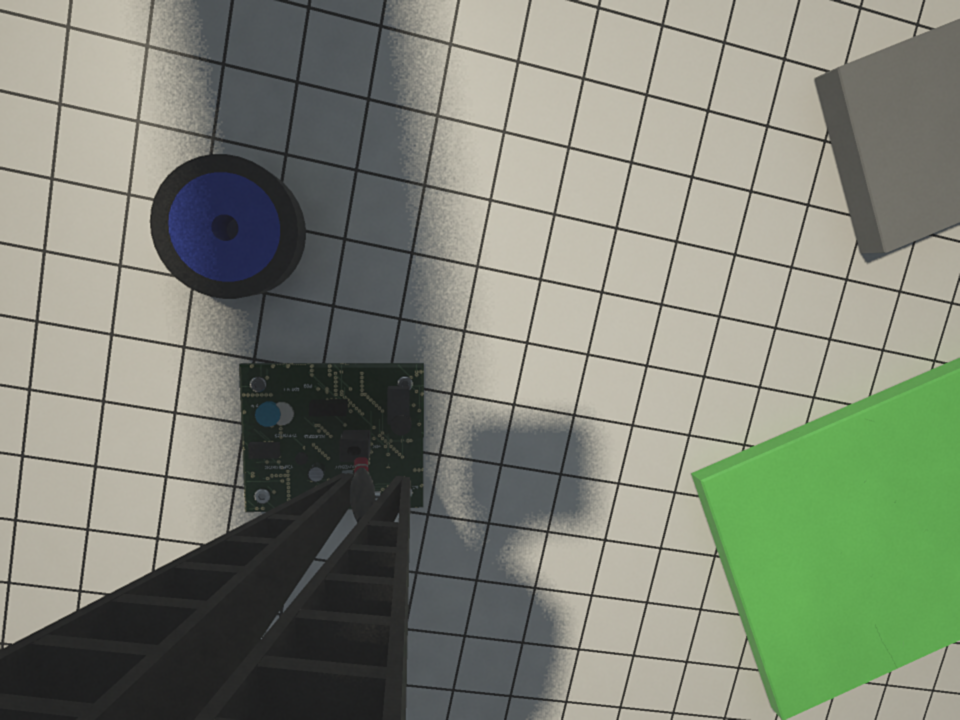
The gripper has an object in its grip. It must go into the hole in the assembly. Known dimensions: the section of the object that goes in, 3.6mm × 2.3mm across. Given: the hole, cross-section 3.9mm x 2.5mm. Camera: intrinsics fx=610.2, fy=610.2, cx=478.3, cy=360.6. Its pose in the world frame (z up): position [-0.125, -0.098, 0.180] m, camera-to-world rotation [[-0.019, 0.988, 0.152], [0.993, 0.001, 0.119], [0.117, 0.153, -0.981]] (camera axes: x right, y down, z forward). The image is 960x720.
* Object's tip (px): (361, 461)
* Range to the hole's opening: 17.4 cm
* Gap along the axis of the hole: 2.5 mm
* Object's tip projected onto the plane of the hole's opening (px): (361, 458)

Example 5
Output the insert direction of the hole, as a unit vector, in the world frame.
[0.00, 0.00, -1.00]

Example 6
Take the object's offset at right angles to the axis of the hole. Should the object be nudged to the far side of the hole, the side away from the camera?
No

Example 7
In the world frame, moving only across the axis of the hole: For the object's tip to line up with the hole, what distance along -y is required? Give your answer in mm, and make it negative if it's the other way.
2.1

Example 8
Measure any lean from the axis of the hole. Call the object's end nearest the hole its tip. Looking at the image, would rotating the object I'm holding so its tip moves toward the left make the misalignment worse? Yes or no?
Yes

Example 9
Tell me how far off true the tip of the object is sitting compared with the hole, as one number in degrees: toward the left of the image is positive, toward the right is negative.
5°

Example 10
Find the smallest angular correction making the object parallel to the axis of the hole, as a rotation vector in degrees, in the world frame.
[5, 0, 0]

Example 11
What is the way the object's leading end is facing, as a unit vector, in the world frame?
[0.00, -0.09, -1.00]

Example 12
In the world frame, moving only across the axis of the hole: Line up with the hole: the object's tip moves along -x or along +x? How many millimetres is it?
2.2 mm -x
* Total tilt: 5 degrees
